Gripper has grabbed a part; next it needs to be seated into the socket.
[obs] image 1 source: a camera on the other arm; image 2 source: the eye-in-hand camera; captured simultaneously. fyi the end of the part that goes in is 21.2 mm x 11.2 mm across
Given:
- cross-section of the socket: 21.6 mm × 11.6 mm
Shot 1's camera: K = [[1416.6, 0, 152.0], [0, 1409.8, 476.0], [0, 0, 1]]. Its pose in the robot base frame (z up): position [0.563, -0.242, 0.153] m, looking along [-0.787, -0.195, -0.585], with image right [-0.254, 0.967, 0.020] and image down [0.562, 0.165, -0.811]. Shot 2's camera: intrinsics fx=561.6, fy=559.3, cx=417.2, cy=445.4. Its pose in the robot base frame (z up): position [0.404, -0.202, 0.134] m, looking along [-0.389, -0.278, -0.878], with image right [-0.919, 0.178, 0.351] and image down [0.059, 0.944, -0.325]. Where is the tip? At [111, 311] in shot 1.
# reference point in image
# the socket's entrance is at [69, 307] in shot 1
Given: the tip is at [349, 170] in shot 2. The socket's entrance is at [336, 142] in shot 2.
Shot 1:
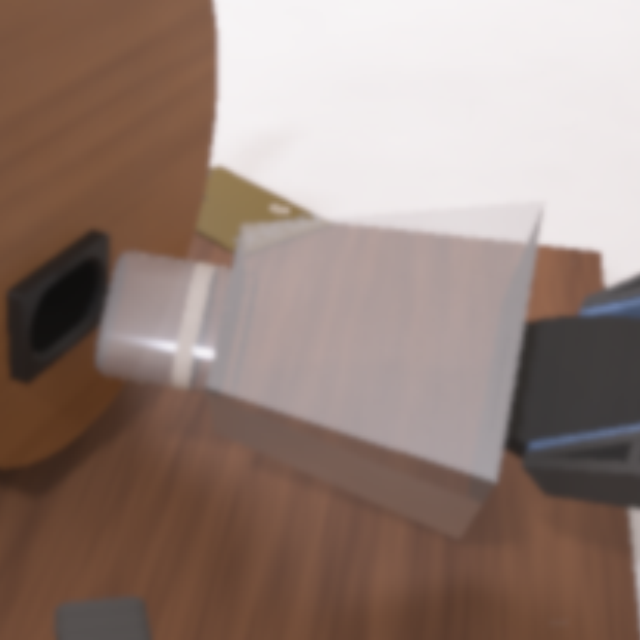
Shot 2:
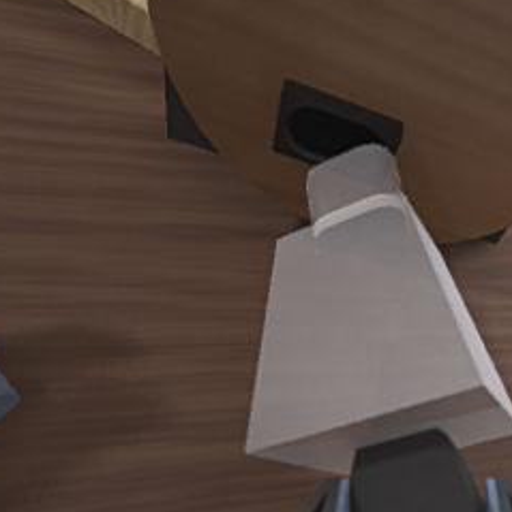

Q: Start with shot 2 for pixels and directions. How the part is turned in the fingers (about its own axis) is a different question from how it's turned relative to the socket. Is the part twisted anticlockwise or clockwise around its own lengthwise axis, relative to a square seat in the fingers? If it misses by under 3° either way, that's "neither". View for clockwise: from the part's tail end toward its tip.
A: anticlockwise
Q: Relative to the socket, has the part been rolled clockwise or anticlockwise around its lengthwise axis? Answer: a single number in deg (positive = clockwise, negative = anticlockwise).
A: -40.4
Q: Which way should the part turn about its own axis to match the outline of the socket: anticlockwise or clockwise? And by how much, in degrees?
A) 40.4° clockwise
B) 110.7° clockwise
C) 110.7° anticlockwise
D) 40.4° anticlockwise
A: A
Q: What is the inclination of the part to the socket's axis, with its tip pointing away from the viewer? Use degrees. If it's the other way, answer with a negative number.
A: -5.4
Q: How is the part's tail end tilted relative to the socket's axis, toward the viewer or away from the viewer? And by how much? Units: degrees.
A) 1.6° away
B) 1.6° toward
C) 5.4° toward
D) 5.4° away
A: D
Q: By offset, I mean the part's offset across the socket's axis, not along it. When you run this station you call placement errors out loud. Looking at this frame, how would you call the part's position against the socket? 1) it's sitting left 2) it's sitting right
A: 2
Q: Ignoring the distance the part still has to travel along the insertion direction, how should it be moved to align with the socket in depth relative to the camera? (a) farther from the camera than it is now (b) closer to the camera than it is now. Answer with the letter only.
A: b
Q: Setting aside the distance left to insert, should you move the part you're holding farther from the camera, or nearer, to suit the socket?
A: Nearer
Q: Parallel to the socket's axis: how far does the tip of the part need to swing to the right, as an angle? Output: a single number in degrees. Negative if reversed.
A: +16.1
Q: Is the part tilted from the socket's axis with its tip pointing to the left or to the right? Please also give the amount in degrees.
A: left, 16.1°
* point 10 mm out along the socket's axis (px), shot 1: [121, 323]
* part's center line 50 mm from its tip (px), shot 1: [414, 366]
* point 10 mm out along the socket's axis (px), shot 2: [331, 176]
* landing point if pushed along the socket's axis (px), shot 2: [352, 152]
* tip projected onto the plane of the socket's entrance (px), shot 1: [81, 303]
